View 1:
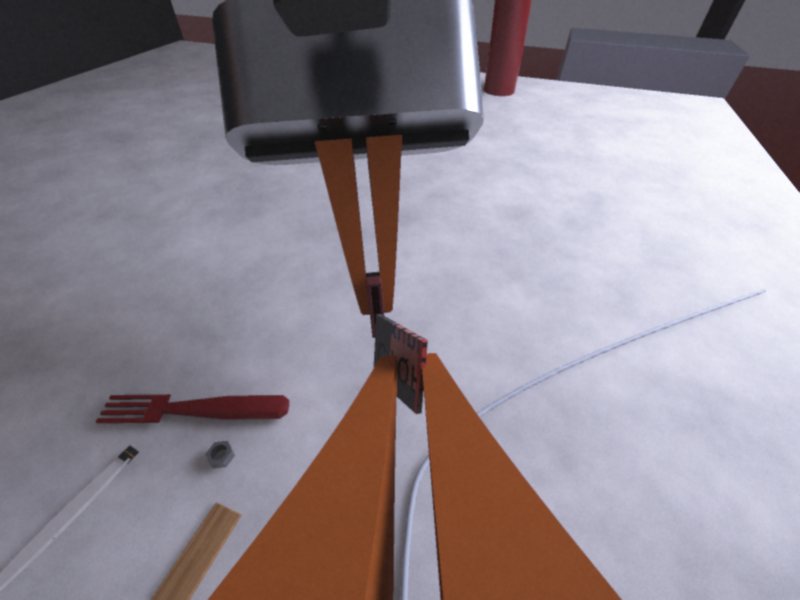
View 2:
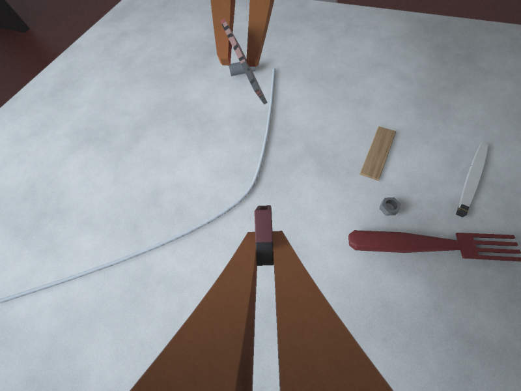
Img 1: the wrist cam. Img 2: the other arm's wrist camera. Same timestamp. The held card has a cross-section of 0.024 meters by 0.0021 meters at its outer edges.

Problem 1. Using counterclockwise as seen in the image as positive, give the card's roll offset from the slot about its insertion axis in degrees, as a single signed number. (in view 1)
-10

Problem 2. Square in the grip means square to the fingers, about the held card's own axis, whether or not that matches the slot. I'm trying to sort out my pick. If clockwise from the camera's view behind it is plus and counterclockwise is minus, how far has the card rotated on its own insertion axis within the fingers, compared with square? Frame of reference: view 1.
9°

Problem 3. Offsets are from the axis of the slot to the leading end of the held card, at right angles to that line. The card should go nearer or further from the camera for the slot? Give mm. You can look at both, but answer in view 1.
Further, 5 mm.

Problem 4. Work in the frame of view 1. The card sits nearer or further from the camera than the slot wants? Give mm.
Nearer, 5 mm.

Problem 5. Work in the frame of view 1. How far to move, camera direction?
5 mm away from the camera.

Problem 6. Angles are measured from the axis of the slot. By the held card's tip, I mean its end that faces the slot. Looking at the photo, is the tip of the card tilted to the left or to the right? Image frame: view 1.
To the left.

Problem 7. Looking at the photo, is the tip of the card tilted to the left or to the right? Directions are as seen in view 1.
To the left.

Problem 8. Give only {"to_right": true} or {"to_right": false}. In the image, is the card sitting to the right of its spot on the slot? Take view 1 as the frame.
{"to_right": false}
